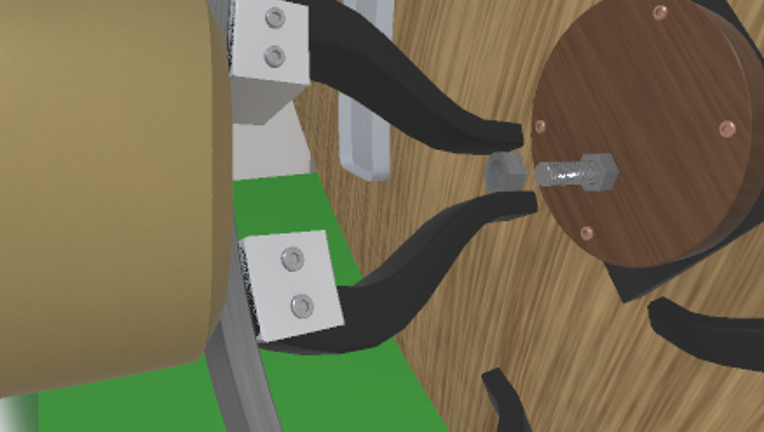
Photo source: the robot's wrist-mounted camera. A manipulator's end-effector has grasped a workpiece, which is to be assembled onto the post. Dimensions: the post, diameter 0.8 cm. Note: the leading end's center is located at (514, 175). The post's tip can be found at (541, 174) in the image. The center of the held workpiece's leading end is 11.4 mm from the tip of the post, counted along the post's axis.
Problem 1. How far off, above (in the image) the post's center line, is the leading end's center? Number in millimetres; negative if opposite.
0

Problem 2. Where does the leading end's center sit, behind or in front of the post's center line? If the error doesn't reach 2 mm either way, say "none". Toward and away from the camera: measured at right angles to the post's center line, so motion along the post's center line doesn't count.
none

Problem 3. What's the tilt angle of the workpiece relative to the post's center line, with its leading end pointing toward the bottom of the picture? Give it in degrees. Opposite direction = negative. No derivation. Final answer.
+4

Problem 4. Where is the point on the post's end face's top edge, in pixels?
(541, 162)

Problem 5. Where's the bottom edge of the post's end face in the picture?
(542, 186)

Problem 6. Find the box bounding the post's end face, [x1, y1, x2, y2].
[534, 162, 550, 186]

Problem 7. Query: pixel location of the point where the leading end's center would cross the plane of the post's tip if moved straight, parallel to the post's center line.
(542, 174)

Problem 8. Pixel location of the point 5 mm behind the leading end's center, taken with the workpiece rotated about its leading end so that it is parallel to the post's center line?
(501, 175)
